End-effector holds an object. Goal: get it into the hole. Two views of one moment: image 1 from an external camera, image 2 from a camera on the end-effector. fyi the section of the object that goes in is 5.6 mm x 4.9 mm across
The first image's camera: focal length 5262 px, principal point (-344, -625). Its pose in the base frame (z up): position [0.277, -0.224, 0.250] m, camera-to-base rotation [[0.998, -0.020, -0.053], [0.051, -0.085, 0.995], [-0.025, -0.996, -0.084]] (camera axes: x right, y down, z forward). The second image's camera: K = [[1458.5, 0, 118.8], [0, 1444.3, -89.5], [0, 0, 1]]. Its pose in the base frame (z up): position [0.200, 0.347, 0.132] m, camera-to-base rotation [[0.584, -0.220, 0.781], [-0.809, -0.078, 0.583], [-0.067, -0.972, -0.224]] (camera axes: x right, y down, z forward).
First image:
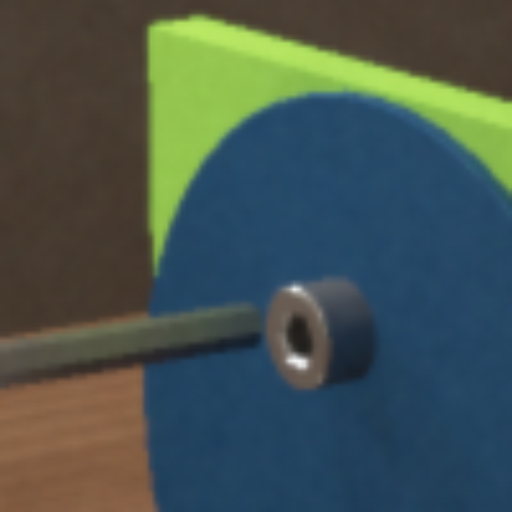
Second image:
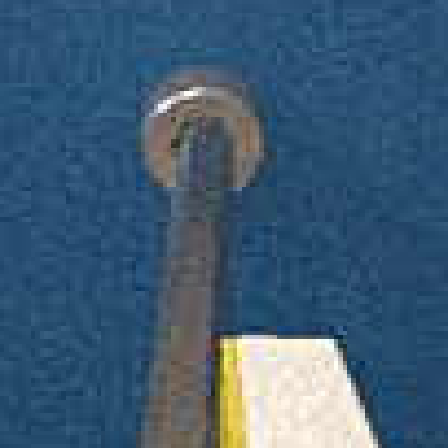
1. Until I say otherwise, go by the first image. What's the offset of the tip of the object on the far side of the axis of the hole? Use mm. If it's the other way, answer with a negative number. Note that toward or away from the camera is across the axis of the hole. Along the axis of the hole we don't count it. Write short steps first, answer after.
The first image: tip at (254, 324), hole at (295, 338)
The second image: tip at (207, 146), hole at (203, 148)
Let g be the gap along the axis, d the offset away from the first image's camera, and s the offset downward in the first image
s ≈ -2.7 mm
In the first image it looks 4.7 mm out along the axis: 0.81 g + 0.58 d = 4.7
In the second image it looks 0.4 mm across the axis (right is positive): -0.94 d + 0.35 s = 0.4
Solving: g = 6.8 mm, d = -1.4 mm
Final answer: -1.4
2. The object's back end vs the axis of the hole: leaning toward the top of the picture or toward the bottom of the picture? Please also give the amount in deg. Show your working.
Tip at (254, 324)
30 mm back along its center line: (50, 357)
If it were straight, that would be at (55, 362)
The difference has a component of 5.7 px toward the top of the picture
At about 8.35 px/mm, that's 5.7 / 8.35 = 0.7 mm
Its back end leans asin(0.7 / 30) = 1° that way, so its tip points toward the bottom of the picture
Final answer: up, 1°
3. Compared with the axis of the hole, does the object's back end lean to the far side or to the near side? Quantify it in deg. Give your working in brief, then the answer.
Tip at (254, 324)
30 mm back along its center line: (50, 357)
If it were straight, that would be at (55, 362)
The difference has a component of 4.8 px to the far side
At about 4.46 px/mm, that's 4.8 / 4.46 = 1.1 mm
Its back end leans asin(1.1 / 30) = 2° that way, so its tip points to the near side
Final answer: far side, 2°
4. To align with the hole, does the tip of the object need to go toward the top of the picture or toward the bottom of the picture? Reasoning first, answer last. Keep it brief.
Tip at (254, 324), hole at (295, 338)
Gap along the axis ≈ 6.8 mm
Pushed straight in, it lands at (297, 316)
Its miss has a component of 21.9 px toward the top of the picture
Scale that way ≈ 8.13 px/mm
Offset = 21.9 / 8.13 = 2.7 mm
Final answer: down
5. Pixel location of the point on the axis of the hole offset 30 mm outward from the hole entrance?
(99, 376)
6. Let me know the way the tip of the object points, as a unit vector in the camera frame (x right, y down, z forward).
[0.88, -0.05, 0.47]
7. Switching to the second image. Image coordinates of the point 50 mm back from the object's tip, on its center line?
(185, 424)
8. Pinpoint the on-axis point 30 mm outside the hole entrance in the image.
(207, 282)
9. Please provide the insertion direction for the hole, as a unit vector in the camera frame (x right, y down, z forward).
[0.05, -0.23, 0.97]
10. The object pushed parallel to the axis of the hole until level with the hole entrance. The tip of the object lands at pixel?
(206, 121)
